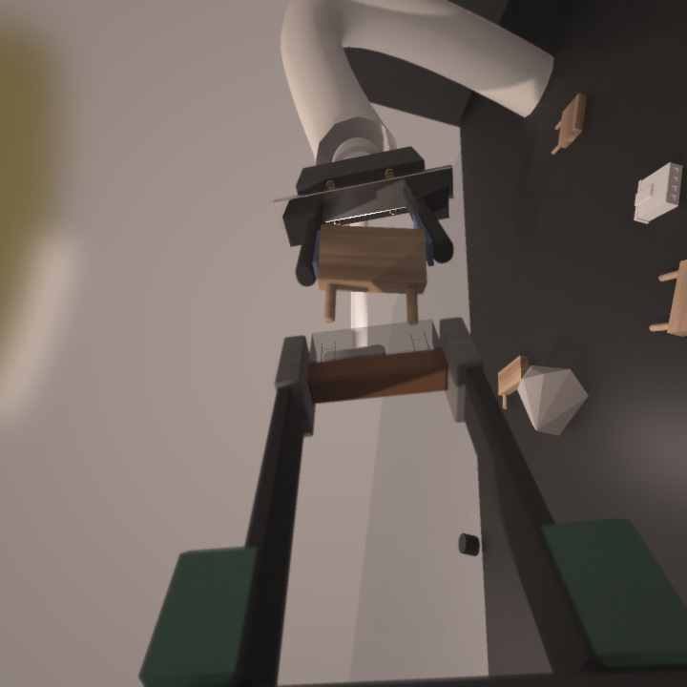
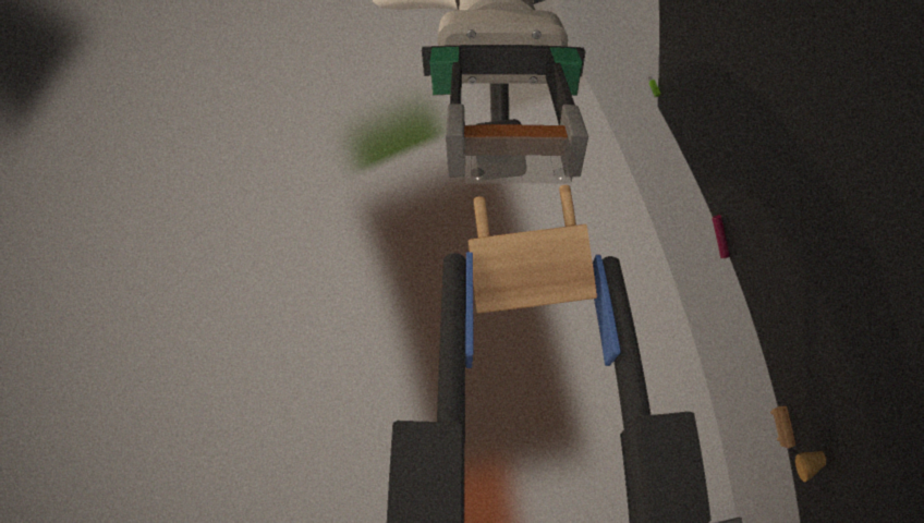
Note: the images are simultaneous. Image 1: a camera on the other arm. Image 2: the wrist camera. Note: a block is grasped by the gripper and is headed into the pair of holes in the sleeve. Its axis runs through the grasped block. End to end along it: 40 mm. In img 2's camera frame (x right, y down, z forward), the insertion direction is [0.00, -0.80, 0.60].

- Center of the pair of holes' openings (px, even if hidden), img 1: (372, 338)
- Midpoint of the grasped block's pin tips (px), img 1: (371, 323)
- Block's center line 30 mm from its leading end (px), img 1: (371, 253)
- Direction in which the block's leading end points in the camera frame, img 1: [-0.03, 0.93, -0.38]
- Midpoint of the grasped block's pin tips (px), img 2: (521, 191)
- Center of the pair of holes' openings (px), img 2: (519, 173)
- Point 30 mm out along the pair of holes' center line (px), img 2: (526, 235)
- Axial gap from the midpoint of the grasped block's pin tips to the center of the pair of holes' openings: 9.7 mm
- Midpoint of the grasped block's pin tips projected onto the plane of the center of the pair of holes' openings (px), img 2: (519, 173)
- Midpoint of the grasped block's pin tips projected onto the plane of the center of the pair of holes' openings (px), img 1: (372, 338)
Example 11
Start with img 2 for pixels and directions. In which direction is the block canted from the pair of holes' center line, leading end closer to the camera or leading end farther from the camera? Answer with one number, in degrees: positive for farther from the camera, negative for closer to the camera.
-33.1
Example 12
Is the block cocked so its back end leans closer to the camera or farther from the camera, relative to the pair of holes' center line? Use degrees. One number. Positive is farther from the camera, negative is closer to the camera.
+33.1
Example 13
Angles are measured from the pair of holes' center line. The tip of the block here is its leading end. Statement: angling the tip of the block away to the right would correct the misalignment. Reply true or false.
true
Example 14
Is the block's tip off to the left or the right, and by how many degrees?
The left, 1.6°
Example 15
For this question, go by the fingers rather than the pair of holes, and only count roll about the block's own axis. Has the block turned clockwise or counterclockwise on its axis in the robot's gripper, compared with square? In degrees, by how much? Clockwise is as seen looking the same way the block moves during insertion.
Counterclockwise, 10.2 degrees
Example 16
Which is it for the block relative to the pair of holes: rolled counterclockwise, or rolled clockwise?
Counterclockwise
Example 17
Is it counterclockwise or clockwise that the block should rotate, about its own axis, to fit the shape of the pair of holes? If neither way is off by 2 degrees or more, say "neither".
Clockwise
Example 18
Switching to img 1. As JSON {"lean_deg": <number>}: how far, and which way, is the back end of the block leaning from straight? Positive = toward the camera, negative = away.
{"lean_deg": 32.6}
